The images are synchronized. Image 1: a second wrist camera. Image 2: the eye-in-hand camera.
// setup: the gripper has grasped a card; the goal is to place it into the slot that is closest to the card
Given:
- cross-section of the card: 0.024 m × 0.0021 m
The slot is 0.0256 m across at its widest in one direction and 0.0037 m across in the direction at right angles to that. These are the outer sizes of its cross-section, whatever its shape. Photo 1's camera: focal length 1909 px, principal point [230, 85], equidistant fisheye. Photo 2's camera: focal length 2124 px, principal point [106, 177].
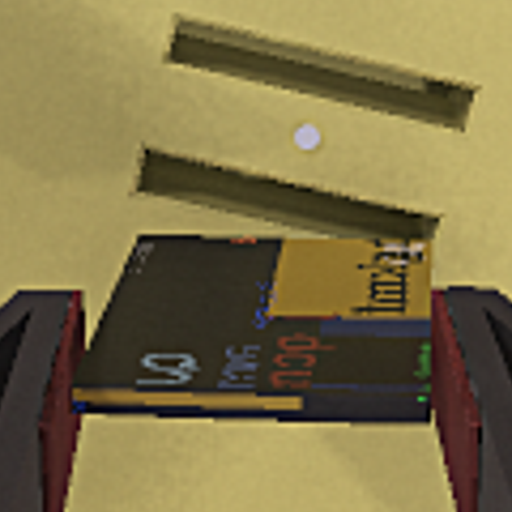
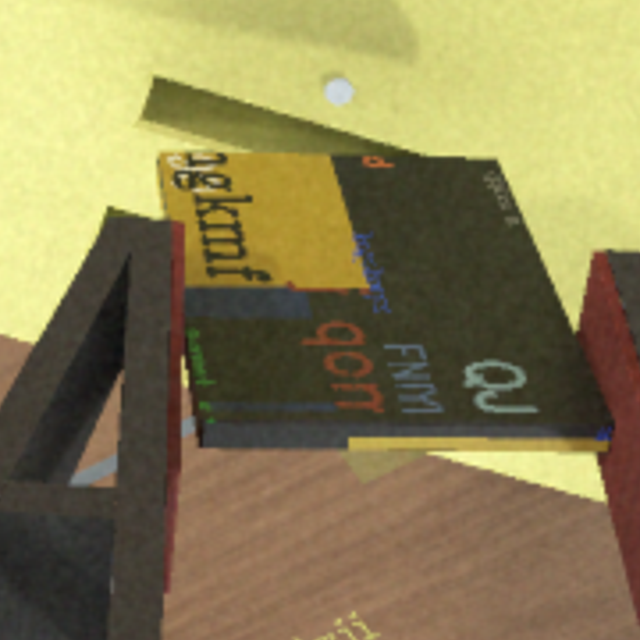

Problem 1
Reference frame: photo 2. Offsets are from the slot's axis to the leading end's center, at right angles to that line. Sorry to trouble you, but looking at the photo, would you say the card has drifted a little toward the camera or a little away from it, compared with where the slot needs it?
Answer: toward
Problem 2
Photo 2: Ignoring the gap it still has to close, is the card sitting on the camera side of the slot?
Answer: Yes
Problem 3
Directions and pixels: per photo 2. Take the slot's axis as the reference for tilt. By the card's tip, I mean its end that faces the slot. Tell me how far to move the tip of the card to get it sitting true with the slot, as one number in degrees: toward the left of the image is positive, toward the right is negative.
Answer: -6°
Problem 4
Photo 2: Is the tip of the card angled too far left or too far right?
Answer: Too far left
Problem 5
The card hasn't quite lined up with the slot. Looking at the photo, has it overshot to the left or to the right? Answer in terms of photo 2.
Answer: It has overshot to the right.
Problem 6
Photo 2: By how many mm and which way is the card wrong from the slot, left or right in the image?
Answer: 0.8 mm right
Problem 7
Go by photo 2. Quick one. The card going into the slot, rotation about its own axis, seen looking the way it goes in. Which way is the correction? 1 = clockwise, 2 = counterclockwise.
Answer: 1
